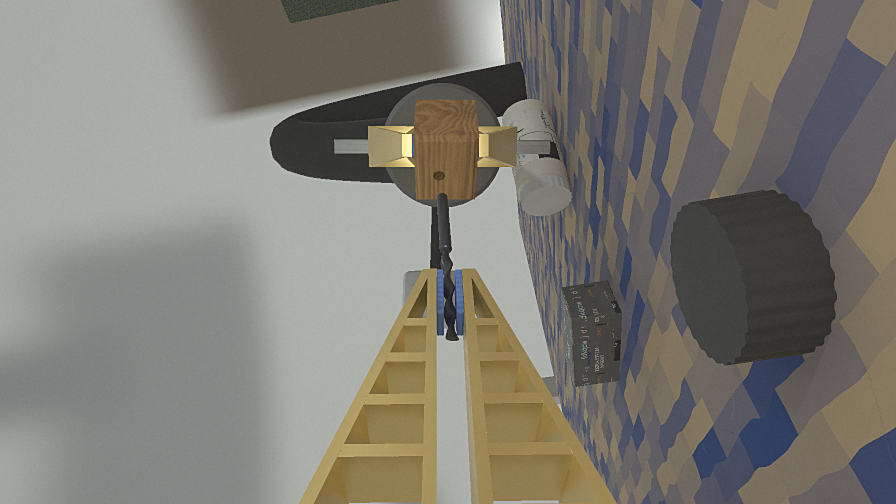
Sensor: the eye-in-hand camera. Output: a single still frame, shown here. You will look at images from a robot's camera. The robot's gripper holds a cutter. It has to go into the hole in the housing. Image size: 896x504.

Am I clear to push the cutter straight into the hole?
Not yet. Tilt the cutter's back end 2.1° to the left, pivoting on its leading end. Shift the cutter 1.1 mm to the left and 4.4 mm away from the viewer. Then push it straight in.
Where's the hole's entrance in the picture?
(439, 175)
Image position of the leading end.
(442, 196)
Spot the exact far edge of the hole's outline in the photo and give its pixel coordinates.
(439, 180)
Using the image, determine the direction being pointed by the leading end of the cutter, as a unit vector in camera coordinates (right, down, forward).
[-0.05, -0.69, 0.72]
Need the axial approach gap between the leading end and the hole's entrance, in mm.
18.9
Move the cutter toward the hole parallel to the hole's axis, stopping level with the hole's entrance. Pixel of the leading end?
(441, 166)
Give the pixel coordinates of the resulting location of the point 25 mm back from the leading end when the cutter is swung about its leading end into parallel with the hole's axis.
(442, 244)
